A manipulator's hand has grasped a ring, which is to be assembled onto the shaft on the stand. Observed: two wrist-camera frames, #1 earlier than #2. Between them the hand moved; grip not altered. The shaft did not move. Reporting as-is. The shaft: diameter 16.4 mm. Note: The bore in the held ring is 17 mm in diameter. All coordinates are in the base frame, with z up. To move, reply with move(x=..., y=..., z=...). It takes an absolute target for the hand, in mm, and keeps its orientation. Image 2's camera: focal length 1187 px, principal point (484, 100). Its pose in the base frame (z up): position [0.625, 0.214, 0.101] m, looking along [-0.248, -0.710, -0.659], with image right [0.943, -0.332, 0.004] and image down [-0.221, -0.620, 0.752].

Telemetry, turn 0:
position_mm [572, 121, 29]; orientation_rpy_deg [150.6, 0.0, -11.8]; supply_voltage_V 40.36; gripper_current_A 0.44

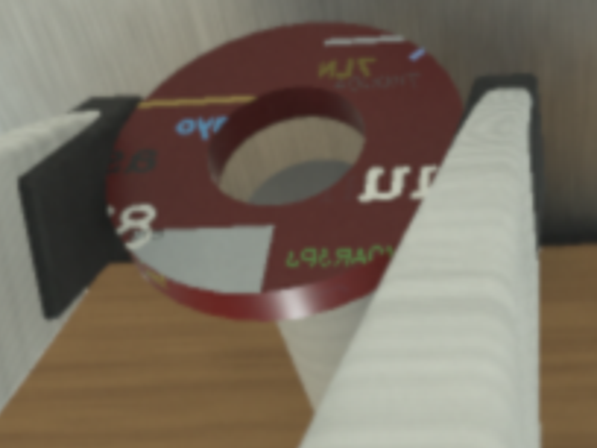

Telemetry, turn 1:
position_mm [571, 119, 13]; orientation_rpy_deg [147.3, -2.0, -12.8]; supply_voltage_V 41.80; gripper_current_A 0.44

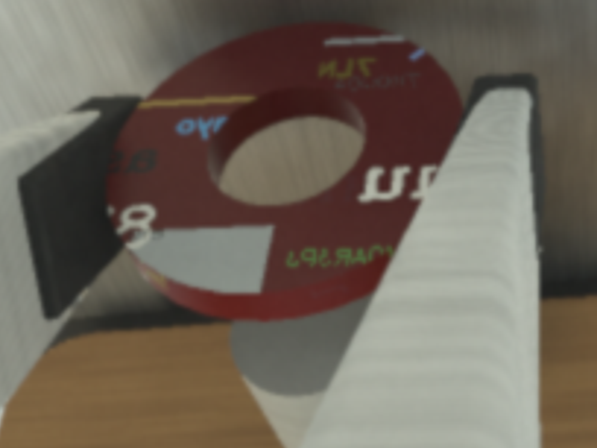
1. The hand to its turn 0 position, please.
move(x=572, y=121, z=29)
